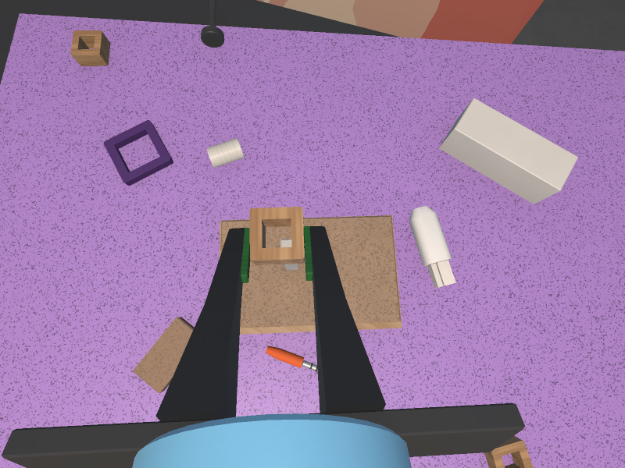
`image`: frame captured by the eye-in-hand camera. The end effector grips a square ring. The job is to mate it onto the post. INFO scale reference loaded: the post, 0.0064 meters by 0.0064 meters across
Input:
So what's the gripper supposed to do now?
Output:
Move the square ring 3.8 mm right and 2.6 mm toward the bottom of the picture. Then slide it straight on.
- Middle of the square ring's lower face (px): (279, 239)
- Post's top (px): (288, 246)
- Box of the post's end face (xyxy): [281, 239, 295, 252]
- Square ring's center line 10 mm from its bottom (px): (277, 234)
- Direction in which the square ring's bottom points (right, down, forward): [-0.01, 0.22, 0.98]
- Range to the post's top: 15.1 cm
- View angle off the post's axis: 11 degrees
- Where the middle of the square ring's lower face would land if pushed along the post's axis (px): (279, 239)
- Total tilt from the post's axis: 0 degrees
